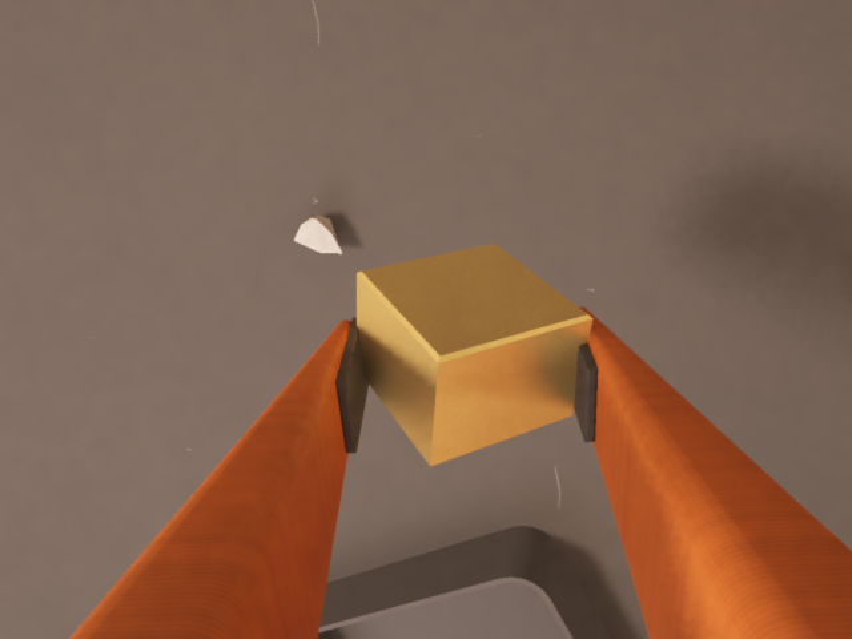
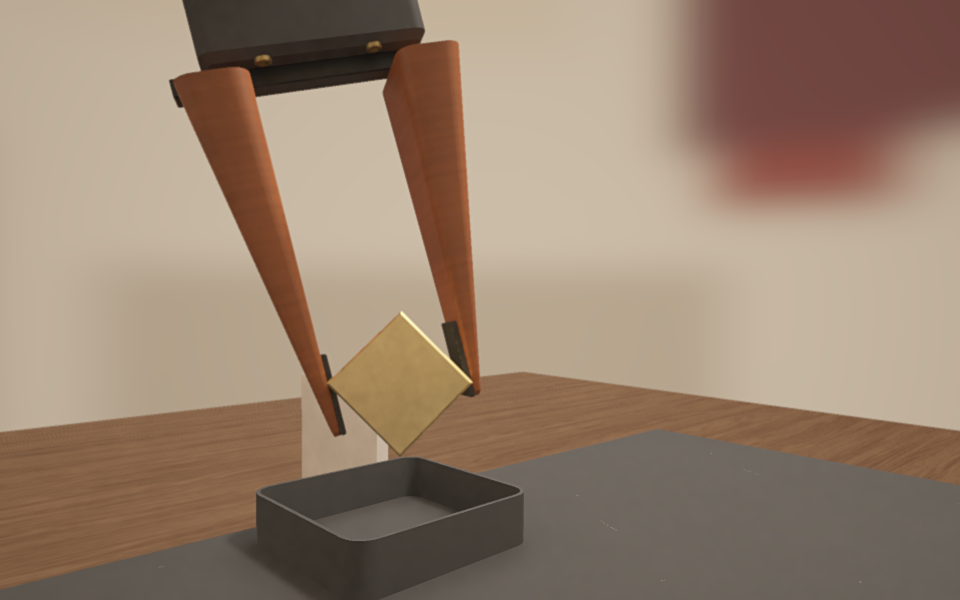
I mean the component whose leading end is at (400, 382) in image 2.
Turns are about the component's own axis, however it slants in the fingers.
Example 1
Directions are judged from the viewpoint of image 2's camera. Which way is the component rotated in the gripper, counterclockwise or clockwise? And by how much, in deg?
29° counterclockwise
